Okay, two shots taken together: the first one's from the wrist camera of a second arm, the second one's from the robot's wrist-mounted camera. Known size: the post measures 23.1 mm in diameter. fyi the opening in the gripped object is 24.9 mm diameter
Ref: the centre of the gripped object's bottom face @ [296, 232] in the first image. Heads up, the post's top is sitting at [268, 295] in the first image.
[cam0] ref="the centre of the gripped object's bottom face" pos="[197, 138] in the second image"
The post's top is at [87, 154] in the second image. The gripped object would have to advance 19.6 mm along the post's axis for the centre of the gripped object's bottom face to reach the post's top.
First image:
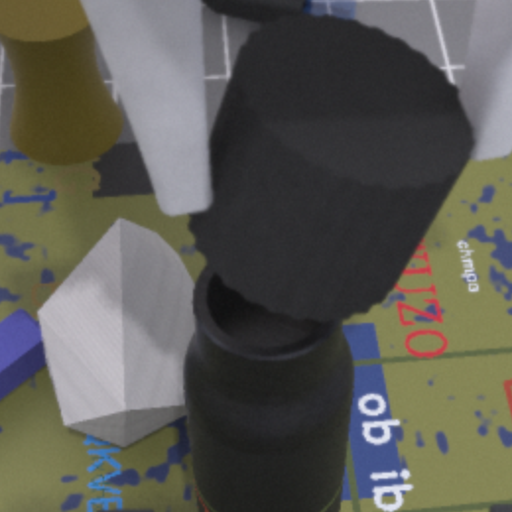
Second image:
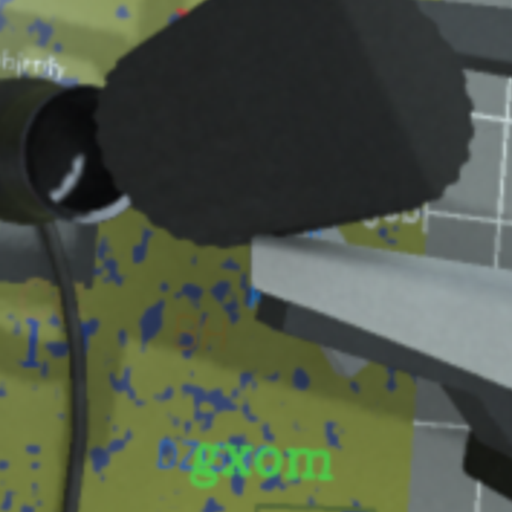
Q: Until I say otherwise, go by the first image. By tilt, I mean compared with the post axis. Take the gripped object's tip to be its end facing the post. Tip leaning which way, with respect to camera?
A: Toward the camera.
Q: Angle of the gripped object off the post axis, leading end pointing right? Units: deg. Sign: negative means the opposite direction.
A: -17
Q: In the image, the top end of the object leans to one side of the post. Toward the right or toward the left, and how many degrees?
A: Toward the right, 17°
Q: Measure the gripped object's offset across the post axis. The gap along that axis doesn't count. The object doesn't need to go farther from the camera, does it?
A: Yes, it does.
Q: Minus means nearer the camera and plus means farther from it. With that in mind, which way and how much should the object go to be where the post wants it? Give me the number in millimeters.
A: +4.0 mm
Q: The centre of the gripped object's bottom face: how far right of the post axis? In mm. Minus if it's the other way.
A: 3.8
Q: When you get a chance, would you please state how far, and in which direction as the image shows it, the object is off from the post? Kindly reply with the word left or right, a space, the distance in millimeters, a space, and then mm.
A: right 3.8 mm
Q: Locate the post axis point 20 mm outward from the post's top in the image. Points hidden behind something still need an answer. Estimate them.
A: [268, 207]
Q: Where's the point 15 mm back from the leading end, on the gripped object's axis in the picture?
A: [332, 153]
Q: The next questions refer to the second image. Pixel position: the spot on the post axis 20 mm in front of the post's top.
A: [168, 159]
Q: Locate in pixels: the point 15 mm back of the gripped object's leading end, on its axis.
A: [279, 103]
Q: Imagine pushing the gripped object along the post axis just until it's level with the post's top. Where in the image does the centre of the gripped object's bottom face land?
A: [114, 137]
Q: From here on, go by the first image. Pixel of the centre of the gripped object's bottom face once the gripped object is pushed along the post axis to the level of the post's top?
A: [293, 317]
